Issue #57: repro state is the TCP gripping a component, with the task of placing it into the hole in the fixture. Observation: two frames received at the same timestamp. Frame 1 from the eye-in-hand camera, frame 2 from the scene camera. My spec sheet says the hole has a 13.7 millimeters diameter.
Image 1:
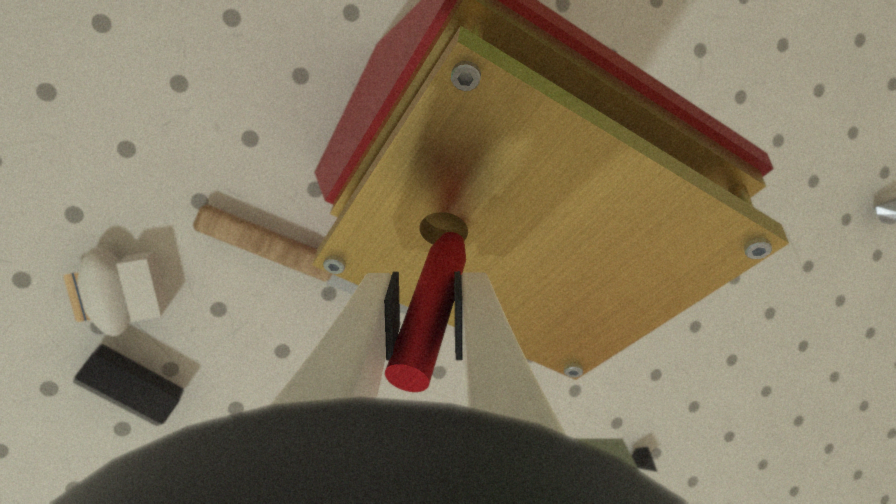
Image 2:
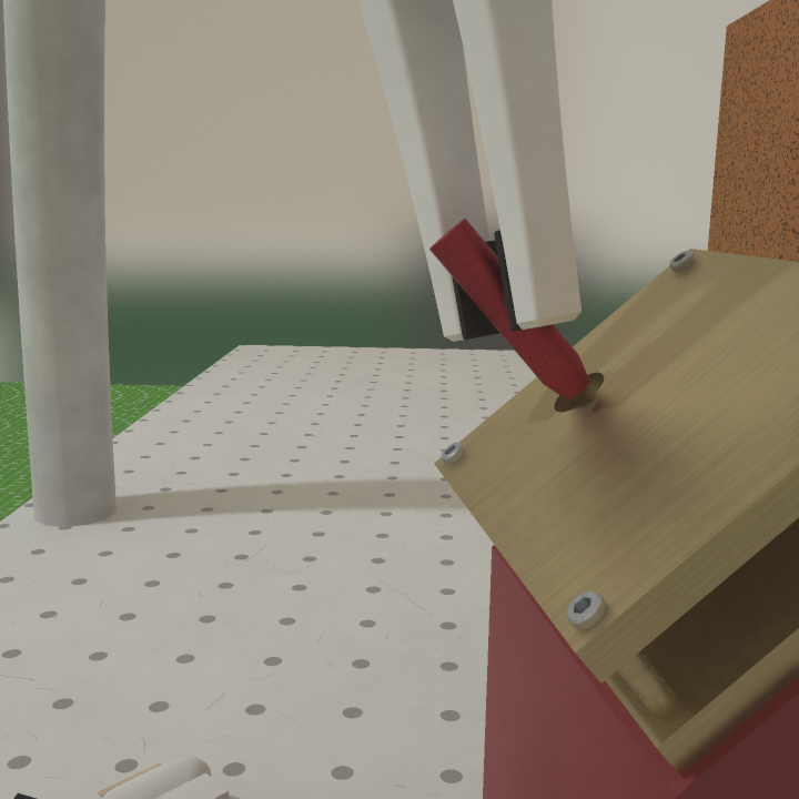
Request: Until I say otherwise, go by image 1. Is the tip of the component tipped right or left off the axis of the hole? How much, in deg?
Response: Right, 7°
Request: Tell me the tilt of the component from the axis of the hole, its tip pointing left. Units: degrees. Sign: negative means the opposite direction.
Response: -7
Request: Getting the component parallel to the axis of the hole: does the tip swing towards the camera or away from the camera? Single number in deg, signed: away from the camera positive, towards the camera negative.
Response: -2
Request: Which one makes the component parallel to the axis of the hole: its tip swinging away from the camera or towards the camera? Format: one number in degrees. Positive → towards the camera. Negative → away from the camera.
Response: 2
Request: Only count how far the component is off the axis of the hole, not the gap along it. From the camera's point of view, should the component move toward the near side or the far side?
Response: Toward the near side.
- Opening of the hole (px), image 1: [443, 230]
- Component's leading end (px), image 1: [452, 241]
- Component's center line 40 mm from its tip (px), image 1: [414, 355]
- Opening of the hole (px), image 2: [578, 392]
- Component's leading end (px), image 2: [578, 389]
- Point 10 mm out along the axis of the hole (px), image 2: [554, 360]
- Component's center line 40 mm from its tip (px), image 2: [466, 256]
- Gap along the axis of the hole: 2.0 mm
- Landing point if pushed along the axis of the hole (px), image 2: [582, 396]
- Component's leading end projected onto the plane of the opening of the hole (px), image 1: [453, 236]
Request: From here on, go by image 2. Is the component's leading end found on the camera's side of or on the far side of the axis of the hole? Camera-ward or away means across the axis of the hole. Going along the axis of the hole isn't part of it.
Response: Camera's side
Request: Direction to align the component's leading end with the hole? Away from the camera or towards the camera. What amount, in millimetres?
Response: Away, 3.3 mm
